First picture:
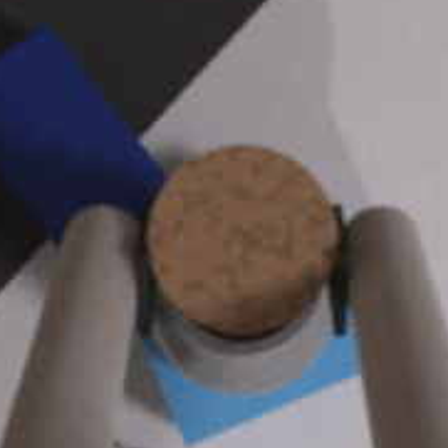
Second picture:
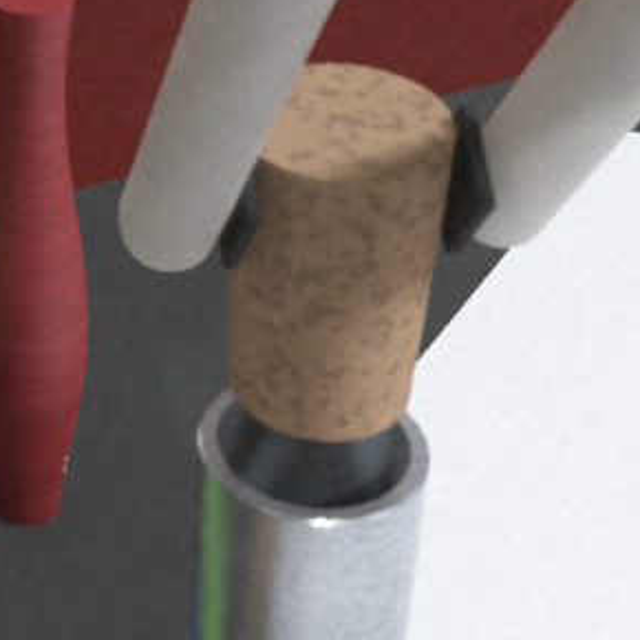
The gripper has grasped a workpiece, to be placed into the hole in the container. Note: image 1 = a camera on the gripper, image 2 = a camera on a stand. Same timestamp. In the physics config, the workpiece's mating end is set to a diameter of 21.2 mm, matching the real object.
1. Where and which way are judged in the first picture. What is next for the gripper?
It's lined up and straight, so push it straight in.
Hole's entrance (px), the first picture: (242, 274)
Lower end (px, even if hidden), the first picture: (242, 268)
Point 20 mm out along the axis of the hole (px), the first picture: (242, 260)
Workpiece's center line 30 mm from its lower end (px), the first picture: (242, 242)
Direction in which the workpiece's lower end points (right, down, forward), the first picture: [0.00, 0.09, 1.00]
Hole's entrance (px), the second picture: (313, 441)
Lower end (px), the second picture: (319, 381)
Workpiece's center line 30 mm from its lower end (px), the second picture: (340, 154)
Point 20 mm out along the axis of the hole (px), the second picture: (326, 299)
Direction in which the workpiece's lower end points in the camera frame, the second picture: [0.03, 0.87, 0.49]
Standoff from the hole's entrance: 8.6 mm
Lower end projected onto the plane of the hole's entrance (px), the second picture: (313, 441)
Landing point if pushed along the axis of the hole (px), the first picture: (242, 273)
